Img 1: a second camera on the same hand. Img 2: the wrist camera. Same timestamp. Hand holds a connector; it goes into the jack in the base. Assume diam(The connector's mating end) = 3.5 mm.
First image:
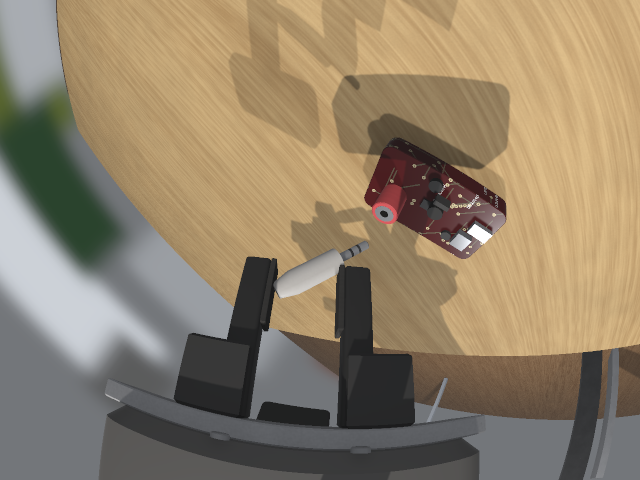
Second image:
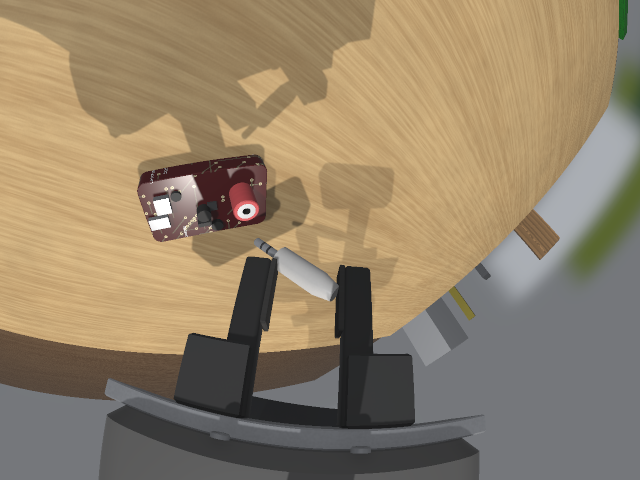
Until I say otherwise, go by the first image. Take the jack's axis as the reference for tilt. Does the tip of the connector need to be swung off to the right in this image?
No.

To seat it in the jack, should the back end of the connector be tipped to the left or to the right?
right

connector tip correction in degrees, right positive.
-29

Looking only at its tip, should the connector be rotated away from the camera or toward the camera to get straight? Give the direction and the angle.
Away from the camera, 7°

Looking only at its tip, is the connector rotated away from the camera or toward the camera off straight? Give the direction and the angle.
Toward the camera, 7°

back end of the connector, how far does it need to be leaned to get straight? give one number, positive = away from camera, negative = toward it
-7°
